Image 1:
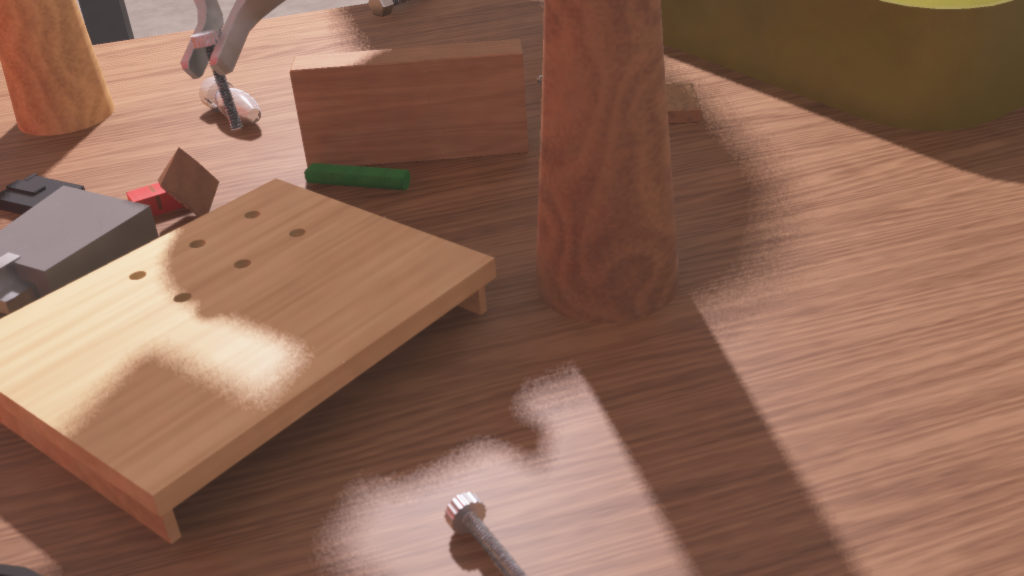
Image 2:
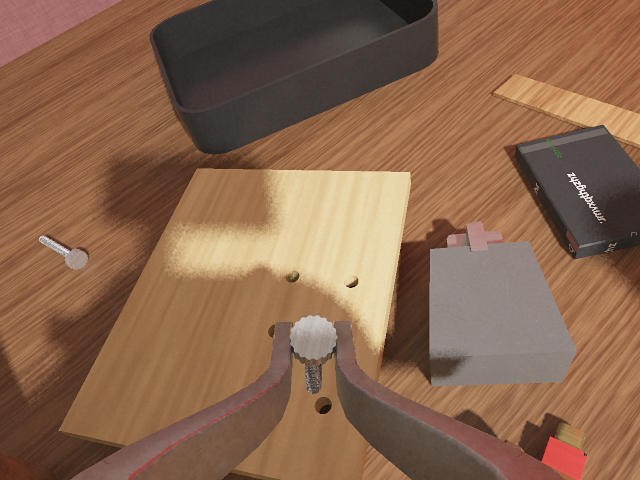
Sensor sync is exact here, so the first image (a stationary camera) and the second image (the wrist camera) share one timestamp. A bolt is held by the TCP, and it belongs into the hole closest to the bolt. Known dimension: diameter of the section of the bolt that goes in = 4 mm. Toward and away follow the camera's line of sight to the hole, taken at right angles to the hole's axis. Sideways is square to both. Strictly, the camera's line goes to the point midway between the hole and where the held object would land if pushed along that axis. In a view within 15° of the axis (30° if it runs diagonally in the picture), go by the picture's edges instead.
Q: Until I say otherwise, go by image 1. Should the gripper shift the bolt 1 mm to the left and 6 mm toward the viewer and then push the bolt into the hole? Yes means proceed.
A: No. Tilt the bolt's upper end 6 degrees to the right and 11 degrees toward the viewer, pivoting on its tip. Then make that move, and guide it straight in.
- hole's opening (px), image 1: (252, 214)
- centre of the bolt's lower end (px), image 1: (237, 128)
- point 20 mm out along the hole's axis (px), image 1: (240, 161)
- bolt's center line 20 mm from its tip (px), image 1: (217, 69)
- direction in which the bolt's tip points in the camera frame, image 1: [0.21, 0.89, 0.39]
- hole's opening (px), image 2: (323, 405)
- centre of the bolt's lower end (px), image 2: (313, 386)
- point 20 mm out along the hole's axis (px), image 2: (309, 379)
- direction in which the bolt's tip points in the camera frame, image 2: [-0.01, 0.56, 0.83]
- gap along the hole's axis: 29 mm
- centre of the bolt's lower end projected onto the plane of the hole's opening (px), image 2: (334, 423)
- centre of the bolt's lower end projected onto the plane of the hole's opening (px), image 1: (254, 205)
